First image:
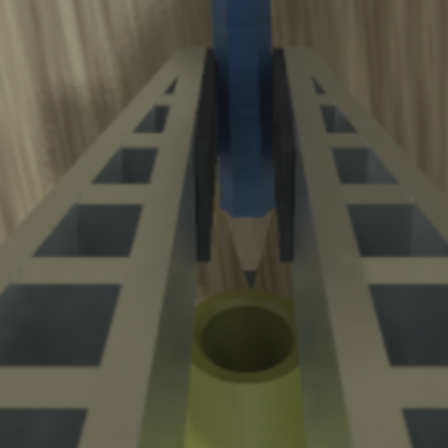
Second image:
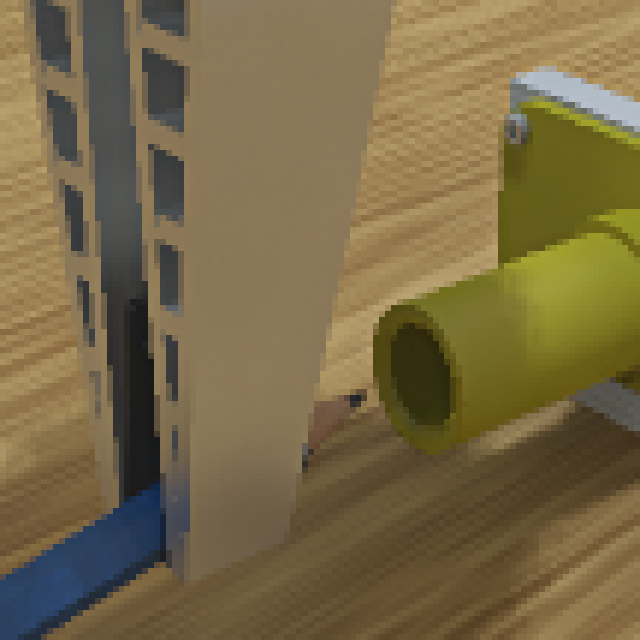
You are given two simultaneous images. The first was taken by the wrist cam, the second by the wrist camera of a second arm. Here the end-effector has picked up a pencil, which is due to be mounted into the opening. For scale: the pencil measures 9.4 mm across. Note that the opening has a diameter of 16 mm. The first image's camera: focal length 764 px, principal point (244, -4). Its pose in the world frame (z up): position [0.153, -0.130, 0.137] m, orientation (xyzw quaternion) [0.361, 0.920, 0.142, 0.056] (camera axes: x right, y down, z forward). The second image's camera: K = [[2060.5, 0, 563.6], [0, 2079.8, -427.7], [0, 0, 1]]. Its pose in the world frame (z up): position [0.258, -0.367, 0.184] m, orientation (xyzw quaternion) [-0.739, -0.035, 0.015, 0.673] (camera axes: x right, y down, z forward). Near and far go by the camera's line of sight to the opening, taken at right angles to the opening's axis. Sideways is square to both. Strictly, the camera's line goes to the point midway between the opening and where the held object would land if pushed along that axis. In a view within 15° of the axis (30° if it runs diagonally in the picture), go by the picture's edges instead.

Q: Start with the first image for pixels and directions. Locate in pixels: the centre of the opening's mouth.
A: (246, 332)

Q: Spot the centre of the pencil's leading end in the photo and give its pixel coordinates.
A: (251, 286)

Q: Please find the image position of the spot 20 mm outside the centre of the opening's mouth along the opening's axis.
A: (247, 232)

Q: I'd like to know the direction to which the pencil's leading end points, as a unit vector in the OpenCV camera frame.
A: [0.03, 0.99, 0.14]

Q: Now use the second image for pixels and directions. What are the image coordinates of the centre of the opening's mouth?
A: (416, 378)

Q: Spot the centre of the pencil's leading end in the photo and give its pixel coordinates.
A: (364, 393)

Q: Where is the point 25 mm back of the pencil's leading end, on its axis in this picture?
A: (232, 476)

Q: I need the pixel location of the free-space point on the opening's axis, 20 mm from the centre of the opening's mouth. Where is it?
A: (312, 419)

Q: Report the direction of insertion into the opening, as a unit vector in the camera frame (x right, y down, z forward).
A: [0.73, -0.05, 0.68]

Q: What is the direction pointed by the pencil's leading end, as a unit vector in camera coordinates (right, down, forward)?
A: [0.70, -0.21, 0.68]

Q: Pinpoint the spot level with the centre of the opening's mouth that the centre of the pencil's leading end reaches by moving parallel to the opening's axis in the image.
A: (414, 373)

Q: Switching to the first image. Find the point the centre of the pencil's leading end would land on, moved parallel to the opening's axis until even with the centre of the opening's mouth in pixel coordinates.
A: (250, 334)

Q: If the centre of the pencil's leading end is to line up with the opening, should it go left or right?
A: left

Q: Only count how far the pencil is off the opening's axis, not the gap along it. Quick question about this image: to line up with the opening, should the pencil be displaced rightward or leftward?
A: It should be displaced leftward.

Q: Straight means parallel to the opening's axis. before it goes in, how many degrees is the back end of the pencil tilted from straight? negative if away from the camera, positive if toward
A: -9°

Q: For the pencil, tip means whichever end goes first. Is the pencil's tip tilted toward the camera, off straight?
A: Yes.

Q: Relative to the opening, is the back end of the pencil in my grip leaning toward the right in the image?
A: No

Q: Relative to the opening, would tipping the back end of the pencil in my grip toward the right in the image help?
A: Yes

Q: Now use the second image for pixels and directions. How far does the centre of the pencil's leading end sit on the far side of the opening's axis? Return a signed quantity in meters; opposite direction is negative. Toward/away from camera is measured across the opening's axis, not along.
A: +0.0003

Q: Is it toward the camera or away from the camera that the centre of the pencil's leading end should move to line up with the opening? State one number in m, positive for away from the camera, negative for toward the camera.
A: -0.0003
